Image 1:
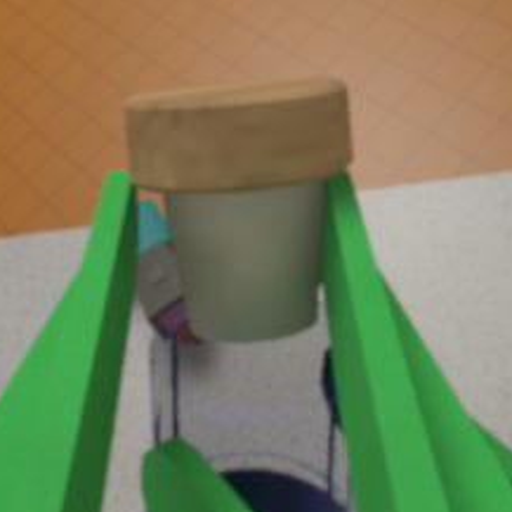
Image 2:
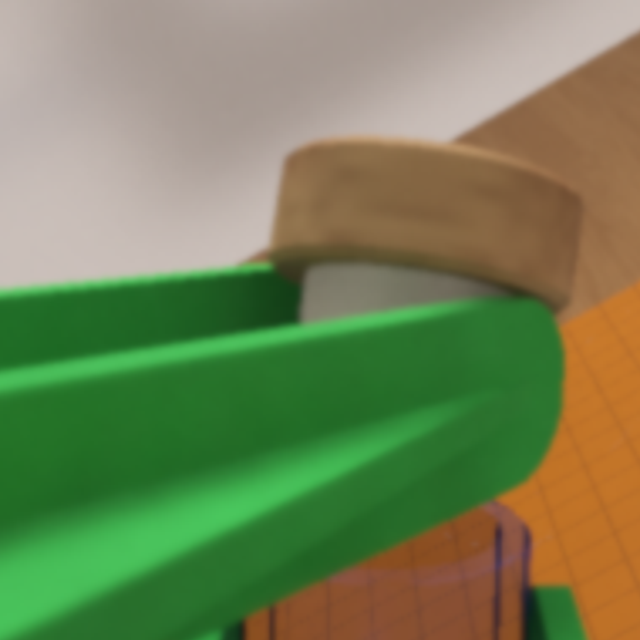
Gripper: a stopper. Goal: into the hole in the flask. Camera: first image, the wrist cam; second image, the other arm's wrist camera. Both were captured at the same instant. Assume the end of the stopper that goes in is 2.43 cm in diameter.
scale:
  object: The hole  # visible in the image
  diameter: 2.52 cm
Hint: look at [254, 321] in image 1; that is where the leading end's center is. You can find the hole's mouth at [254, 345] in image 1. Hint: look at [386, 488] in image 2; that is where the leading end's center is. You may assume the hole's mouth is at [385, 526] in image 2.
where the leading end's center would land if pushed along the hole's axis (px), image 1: [254, 345]
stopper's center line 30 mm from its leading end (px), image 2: [427, 220]
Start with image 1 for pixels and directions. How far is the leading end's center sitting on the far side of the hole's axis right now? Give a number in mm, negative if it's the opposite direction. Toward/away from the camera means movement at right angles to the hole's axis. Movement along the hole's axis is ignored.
0.0
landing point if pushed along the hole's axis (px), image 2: [385, 526]
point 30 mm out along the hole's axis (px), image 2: [388, 253]
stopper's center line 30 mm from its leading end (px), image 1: [237, 119]
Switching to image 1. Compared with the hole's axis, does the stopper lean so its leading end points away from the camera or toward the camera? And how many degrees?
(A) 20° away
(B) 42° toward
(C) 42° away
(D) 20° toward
D
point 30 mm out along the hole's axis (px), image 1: [255, 167]
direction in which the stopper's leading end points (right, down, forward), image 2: [-0.16, 0.97, -0.18]
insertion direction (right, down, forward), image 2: [-0.01, 0.99, 0.16]
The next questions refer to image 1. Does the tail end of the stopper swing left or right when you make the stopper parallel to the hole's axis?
right
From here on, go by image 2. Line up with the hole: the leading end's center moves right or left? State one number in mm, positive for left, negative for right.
0.0
